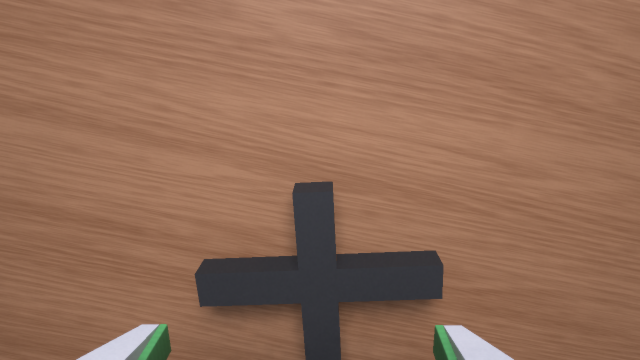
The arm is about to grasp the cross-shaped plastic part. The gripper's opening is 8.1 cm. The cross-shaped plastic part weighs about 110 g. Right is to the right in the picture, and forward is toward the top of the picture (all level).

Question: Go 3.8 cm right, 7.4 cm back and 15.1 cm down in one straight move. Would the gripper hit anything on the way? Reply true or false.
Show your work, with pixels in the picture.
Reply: Path of the gripper's tip: (300, 337) to (369, 283)
Height above the table: 13.6 cm to -1.5 cm
After 13.3 cm, a finger hits the cross-shaped plastic part at (429, 295).
Answer: true
